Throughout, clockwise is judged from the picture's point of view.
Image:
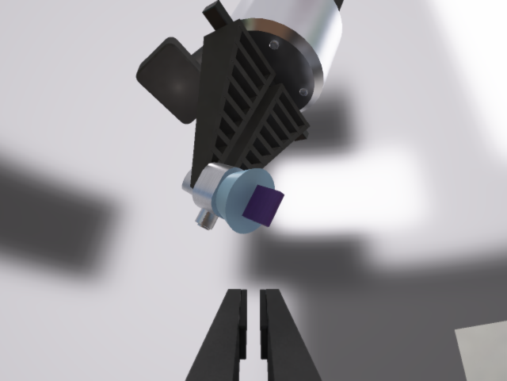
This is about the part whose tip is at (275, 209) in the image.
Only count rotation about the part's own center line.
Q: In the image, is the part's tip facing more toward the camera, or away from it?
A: Toward

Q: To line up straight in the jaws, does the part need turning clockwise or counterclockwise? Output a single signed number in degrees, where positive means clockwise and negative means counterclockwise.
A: 11

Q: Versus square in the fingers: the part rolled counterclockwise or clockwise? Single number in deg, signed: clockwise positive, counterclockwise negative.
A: -11
